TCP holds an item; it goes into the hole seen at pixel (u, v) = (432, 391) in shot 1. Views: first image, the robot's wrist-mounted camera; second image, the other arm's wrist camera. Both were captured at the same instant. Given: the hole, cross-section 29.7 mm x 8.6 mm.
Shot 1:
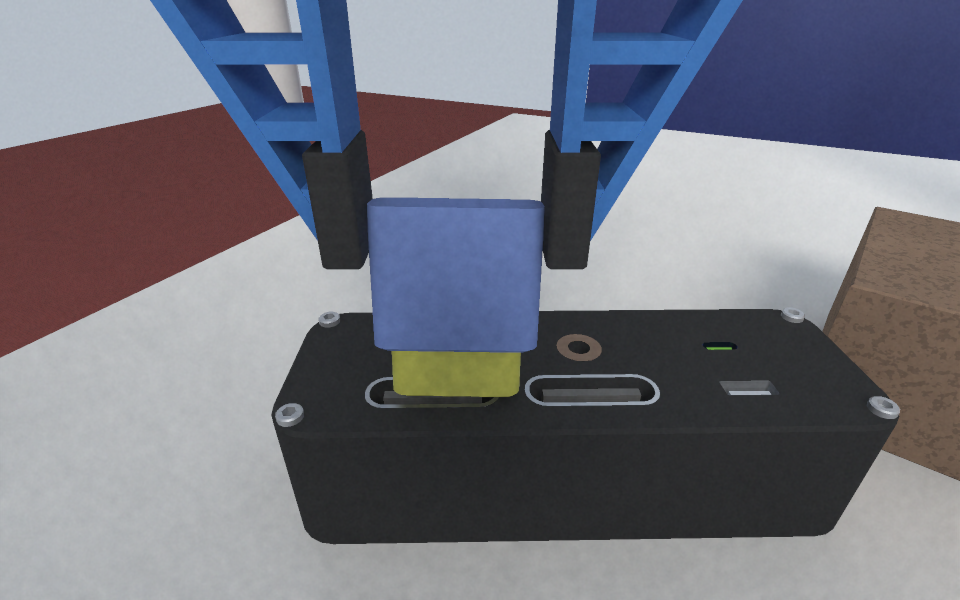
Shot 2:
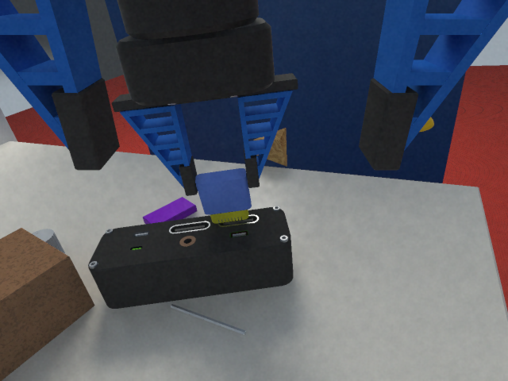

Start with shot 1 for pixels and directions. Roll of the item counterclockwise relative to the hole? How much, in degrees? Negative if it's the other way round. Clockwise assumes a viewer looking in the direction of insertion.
-1
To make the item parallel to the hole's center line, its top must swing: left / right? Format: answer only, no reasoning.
Left
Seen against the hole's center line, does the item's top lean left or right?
Right
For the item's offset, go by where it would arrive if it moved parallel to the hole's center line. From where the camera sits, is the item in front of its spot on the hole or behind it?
in front
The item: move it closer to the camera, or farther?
Farther
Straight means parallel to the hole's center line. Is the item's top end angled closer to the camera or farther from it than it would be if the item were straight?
It's angled farther from the camera.
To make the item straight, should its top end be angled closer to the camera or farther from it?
It should be angled closer to the camera.
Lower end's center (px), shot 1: (456, 388)
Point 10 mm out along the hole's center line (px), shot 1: (430, 358)
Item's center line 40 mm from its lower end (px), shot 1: (456, 215)
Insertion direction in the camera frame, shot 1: [0.00, 0.85, 0.53]
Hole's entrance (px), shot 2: (238, 220)
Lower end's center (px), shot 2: (230, 217)
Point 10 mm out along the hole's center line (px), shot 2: (236, 210)
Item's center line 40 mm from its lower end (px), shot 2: (221, 178)
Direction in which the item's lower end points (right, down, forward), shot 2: [0.11, 0.73, 0.68]
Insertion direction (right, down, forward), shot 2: [0.11, 0.85, 0.51]
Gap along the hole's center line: 2 mm
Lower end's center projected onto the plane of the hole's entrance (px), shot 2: (230, 220)
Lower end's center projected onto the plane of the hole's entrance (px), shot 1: (456, 395)
